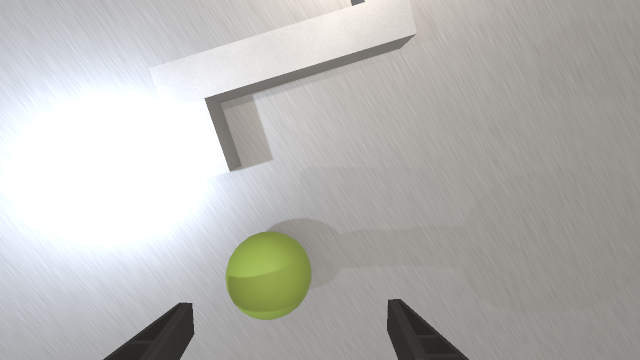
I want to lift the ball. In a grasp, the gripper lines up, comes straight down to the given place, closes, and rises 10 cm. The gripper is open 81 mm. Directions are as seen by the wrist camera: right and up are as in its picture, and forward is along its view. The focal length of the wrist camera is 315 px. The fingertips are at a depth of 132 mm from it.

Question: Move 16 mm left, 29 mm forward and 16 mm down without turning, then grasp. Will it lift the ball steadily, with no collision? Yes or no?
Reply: No

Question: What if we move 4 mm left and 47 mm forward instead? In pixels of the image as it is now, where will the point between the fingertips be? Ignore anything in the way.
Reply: (291, 280)

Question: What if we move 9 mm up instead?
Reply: (291, 295)

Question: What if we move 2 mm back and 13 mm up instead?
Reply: (290, 287)

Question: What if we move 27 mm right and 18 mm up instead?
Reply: (356, 274)

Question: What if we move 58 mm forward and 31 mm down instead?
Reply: (300, 325)

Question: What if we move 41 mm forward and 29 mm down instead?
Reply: (298, 336)

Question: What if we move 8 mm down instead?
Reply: (291, 336)
